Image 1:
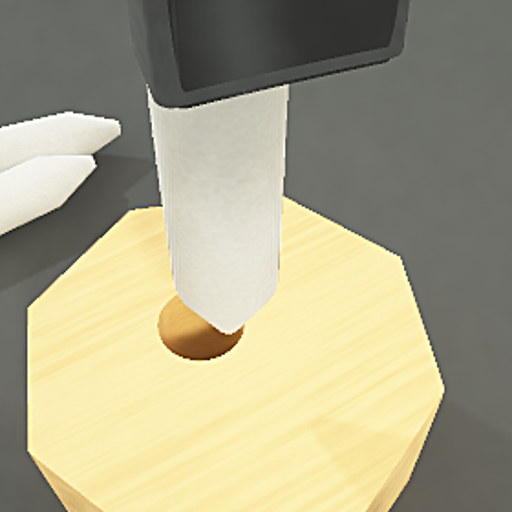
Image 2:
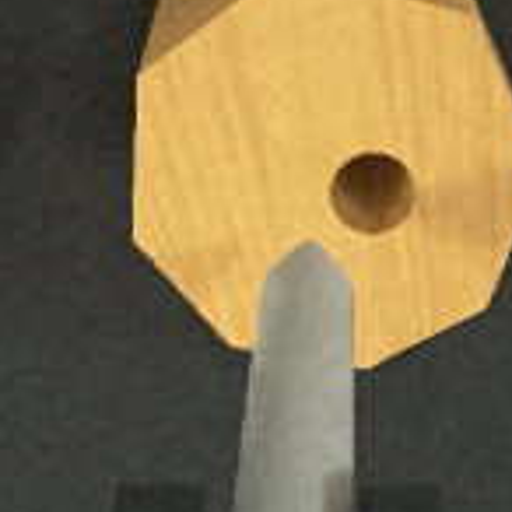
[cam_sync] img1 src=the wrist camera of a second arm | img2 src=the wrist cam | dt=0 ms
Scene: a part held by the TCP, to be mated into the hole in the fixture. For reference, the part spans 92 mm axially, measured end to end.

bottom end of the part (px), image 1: (228, 323)
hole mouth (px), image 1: (201, 323)
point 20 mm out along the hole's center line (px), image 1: (192, 255)
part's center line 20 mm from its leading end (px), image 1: (224, 248)
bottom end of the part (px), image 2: (310, 249)
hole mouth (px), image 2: (372, 194)
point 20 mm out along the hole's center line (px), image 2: (379, 254)
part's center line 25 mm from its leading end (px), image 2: (304, 337)
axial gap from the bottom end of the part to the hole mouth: 15.8 mm
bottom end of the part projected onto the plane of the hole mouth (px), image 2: (309, 203)
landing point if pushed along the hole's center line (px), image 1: (232, 372)
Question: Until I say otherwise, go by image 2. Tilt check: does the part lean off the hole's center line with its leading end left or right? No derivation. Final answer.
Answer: right
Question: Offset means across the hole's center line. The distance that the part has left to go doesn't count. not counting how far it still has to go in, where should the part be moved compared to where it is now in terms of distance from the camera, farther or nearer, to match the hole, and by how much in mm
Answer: nearer, 0.9 mm
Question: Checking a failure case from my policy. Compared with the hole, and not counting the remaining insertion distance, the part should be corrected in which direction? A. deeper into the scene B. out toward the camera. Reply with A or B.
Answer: B
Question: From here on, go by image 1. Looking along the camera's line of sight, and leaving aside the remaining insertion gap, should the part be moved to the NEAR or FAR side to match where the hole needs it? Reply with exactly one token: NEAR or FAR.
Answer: FAR
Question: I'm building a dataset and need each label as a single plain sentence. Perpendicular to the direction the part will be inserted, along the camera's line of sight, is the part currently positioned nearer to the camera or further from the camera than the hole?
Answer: It is positioned nearer to the camera.
